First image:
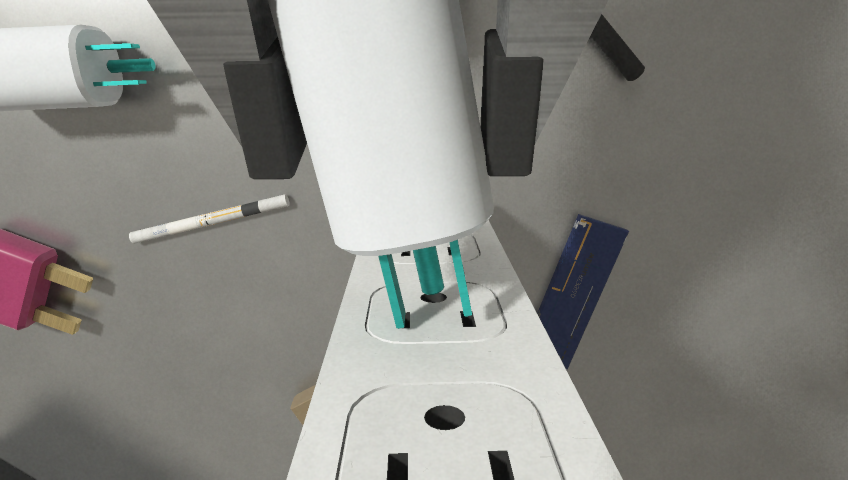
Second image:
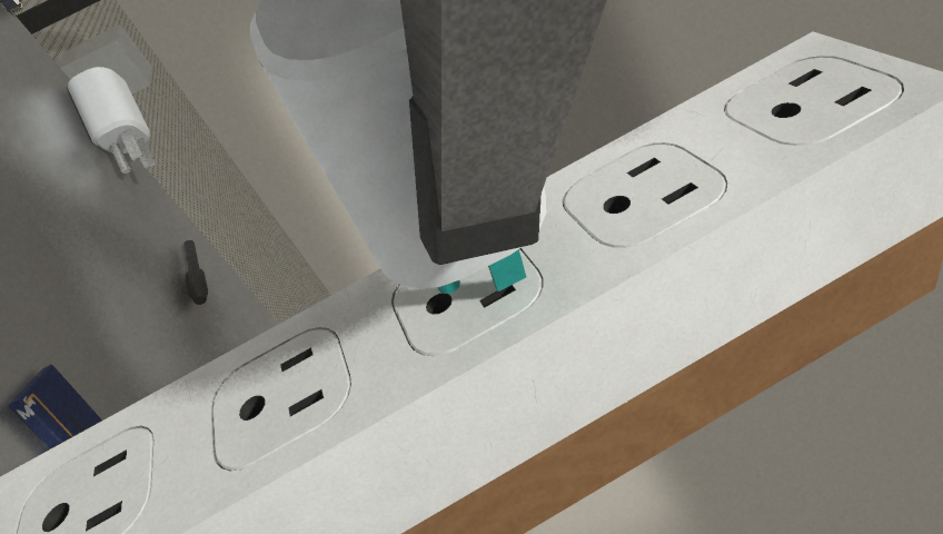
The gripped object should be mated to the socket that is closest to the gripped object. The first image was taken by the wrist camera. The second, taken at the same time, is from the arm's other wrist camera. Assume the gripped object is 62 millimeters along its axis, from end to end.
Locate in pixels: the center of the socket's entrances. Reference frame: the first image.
(434, 308)
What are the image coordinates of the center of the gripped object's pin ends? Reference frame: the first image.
(433, 303)
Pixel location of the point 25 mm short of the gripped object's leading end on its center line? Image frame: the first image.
(407, 182)
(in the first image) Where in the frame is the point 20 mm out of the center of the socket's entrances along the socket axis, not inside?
(433, 214)
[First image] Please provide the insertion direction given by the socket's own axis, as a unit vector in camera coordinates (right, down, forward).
[0.01, 0.96, 0.29]
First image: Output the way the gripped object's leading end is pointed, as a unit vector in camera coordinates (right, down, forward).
[0.20, 0.92, 0.32]
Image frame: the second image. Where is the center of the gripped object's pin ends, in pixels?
(475, 272)
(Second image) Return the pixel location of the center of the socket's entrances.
(463, 289)
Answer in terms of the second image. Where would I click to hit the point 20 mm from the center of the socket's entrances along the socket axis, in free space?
(427, 218)
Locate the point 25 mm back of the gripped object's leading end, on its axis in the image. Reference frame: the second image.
(443, 187)
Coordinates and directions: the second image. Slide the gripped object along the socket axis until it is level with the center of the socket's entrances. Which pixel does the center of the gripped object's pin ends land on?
(479, 281)
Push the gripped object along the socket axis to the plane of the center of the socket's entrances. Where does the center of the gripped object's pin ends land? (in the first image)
(434, 316)
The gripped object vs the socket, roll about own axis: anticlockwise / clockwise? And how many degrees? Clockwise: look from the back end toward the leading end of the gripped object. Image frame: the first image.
Clockwise, 2 deg
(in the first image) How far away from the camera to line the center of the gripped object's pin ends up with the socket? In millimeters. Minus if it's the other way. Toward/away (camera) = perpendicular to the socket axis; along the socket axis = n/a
3.6
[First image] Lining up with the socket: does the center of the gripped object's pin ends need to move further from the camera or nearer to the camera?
Further
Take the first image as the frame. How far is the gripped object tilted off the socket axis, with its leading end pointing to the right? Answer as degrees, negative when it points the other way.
11
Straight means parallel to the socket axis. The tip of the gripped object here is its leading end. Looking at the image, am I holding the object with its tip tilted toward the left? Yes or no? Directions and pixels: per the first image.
No
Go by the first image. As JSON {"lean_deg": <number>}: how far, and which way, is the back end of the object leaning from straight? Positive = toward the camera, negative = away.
{"lean_deg": 2}
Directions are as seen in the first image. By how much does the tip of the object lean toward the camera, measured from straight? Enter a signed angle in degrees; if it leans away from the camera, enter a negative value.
-2°
